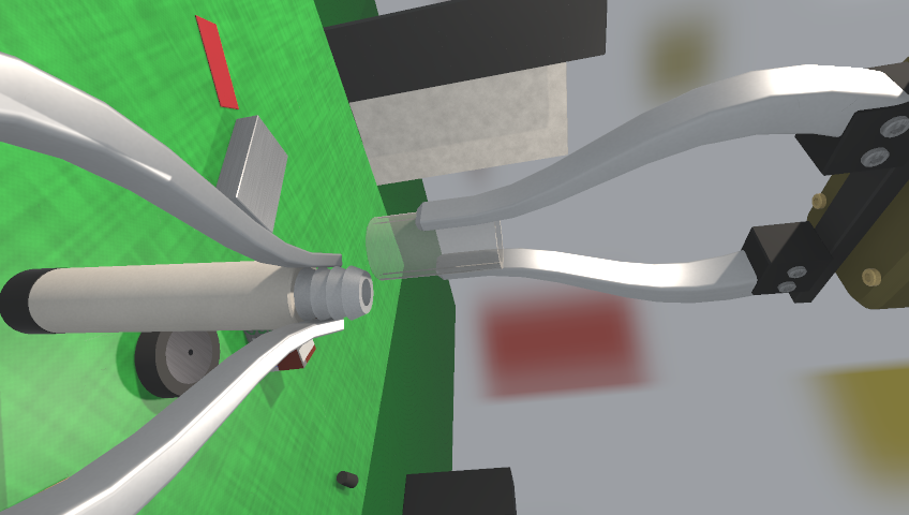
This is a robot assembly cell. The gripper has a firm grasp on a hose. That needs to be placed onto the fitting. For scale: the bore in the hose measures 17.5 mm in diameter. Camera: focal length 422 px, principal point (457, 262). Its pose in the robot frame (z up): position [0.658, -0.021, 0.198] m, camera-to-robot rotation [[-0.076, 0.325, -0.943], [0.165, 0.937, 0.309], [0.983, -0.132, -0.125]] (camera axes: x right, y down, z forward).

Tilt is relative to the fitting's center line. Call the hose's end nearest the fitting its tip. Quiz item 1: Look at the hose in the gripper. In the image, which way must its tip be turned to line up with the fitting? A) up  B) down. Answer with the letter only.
A
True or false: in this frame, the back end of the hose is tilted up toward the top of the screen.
True
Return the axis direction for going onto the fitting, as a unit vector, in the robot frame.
[-0.03, -0.09, -1.00]
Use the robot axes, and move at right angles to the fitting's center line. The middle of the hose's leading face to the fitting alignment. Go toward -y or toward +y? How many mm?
9.7 mm +y
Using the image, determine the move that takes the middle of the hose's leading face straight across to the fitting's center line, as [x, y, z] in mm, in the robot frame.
[14.0, 9.7, -1.3]
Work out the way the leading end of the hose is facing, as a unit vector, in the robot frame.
[-0.08, -0.01, -1.00]
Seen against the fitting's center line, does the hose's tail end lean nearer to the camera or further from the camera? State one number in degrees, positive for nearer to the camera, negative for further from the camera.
4.3
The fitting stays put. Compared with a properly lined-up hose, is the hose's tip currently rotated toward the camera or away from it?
The tip is rotated 4.3° away from the camera.
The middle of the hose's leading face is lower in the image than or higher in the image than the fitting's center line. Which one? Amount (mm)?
13.9 mm higher
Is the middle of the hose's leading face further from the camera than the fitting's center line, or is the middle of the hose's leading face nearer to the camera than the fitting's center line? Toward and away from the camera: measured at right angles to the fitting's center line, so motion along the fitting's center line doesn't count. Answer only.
further
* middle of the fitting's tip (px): (366, 292)
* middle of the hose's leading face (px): (378, 249)
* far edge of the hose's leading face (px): (389, 249)
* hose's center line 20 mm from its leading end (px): (435, 242)
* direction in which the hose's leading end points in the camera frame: [-0.98, 0.10, 0.20]
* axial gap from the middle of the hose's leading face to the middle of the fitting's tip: 1.2 mm
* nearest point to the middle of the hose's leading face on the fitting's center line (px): (370, 292)
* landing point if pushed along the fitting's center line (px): (375, 249)
